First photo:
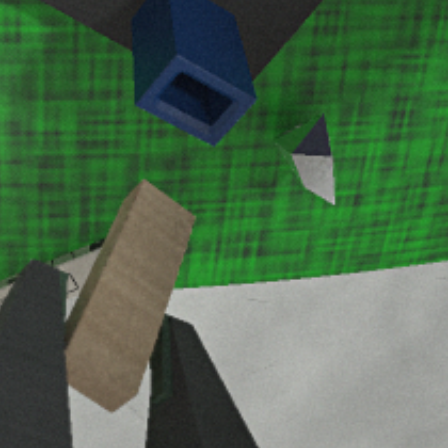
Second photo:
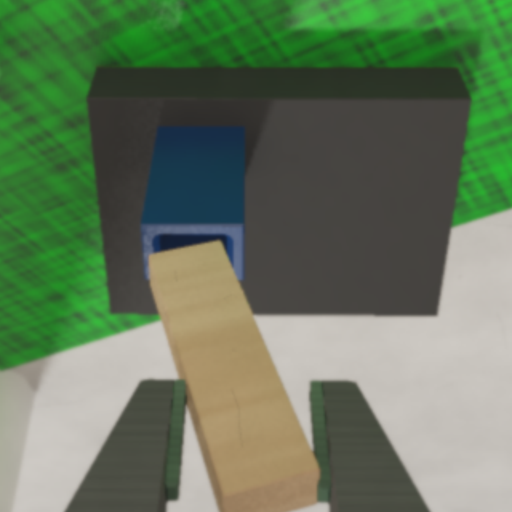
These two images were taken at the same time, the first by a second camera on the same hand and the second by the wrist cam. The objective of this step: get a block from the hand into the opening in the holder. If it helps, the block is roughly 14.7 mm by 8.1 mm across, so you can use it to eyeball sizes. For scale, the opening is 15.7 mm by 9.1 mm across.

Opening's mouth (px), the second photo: (193, 253)
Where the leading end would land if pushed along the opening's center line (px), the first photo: (155, 149)
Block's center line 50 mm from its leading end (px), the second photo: (265, 480)
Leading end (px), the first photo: (159, 208)

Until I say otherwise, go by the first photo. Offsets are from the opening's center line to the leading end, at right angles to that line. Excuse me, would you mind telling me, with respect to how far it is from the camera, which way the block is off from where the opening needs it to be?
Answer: Too far from the camera
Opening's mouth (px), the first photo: (196, 103)
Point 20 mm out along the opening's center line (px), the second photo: (187, 319)
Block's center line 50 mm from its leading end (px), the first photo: (95, 368)
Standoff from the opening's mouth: 21 mm
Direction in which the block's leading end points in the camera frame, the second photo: [-0.29, -0.45, 0.85]
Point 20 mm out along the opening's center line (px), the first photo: (205, 158)

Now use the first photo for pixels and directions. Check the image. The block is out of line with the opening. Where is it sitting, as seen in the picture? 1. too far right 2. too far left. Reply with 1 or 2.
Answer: 2

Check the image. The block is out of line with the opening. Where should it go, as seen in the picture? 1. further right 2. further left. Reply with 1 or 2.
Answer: 1
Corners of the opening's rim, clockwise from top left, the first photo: (180, 74), (234, 104), (211, 130), (157, 102)
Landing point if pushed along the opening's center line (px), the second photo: (192, 197)

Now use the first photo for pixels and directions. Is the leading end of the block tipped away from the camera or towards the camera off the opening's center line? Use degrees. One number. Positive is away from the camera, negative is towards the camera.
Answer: 10

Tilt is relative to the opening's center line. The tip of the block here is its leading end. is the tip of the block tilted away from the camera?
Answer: yes

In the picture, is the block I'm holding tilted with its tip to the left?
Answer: No

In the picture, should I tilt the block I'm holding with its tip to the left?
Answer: Yes
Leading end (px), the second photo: (185, 262)

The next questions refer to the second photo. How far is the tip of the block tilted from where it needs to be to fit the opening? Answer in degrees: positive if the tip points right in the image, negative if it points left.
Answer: -17°
